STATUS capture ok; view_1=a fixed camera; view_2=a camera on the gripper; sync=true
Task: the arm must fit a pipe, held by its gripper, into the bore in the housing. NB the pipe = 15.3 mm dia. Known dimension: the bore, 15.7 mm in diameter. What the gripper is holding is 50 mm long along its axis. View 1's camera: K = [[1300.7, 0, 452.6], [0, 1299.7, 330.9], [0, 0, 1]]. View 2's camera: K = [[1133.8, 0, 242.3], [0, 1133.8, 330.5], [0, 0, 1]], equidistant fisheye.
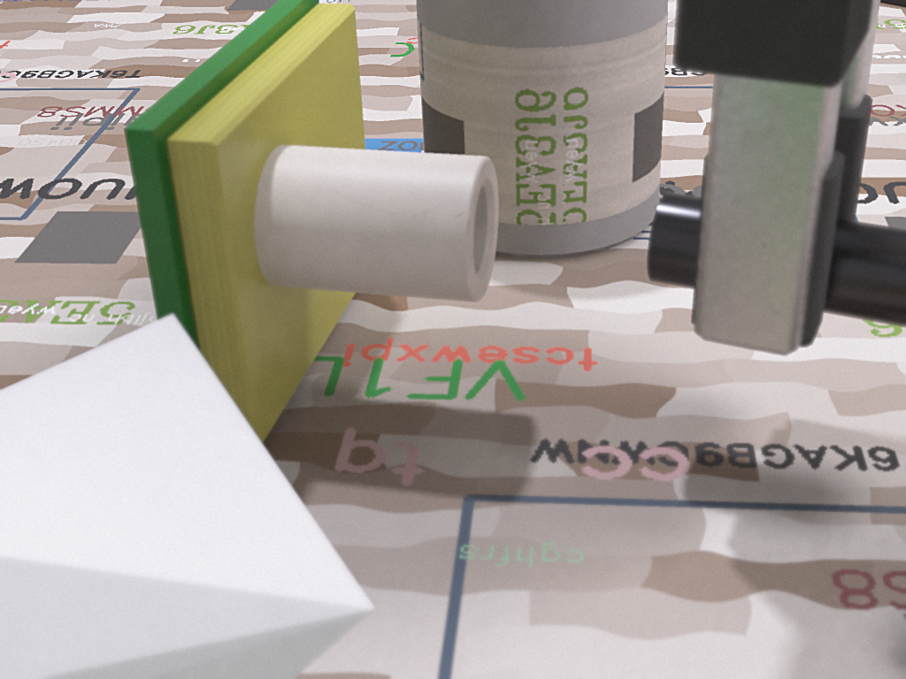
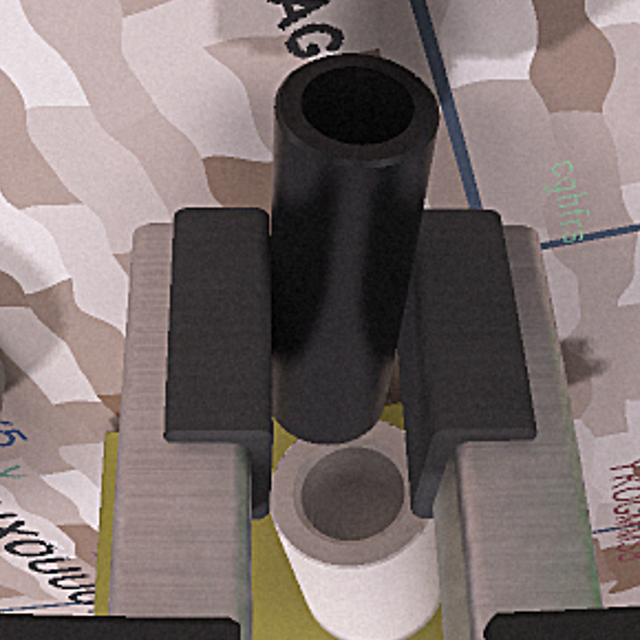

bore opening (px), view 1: (484, 229)
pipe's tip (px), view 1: (660, 237)
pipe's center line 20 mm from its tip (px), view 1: (779, 257)
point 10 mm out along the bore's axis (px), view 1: (541, 233)
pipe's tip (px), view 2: (326, 392)
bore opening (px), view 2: (351, 489)
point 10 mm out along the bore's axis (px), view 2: (344, 459)
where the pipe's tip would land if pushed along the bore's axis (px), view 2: (352, 495)
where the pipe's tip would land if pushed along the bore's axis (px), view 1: (484, 225)

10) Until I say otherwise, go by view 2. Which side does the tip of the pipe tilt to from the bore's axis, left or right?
left

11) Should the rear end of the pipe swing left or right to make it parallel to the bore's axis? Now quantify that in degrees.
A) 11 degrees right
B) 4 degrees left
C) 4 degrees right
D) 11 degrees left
D

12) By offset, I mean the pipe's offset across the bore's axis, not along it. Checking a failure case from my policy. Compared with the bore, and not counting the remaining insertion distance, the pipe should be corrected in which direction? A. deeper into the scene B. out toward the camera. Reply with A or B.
A
